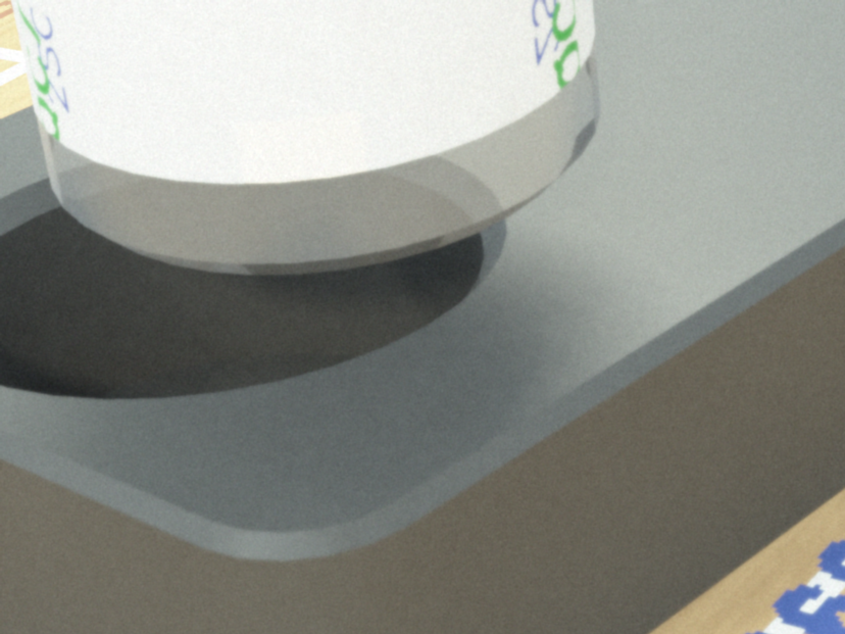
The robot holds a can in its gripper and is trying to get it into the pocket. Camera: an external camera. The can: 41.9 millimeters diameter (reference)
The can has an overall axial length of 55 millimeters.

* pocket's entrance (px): (207, 253)
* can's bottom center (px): (328, 152)
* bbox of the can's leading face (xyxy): [81, 48, 575, 274]
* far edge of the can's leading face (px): (308, 53)
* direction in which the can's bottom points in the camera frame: [0.09, 0.85, 0.52]
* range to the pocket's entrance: 20.8 cm
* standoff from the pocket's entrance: 10 mm
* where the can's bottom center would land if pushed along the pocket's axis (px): (343, 265)
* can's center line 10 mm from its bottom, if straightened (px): (312, 28)

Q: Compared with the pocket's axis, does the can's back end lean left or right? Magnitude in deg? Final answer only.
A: left, 1 degree

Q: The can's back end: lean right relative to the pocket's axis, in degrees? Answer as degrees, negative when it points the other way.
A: -1

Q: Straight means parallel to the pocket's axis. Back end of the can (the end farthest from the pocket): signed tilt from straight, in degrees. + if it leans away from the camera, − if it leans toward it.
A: -3°

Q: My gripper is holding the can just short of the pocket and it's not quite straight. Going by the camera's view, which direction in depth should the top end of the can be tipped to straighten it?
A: Away from the camera

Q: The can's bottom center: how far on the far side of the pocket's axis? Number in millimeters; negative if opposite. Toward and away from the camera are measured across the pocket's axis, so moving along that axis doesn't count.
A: -6

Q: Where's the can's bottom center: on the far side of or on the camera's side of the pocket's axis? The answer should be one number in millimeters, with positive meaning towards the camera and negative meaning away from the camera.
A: 6
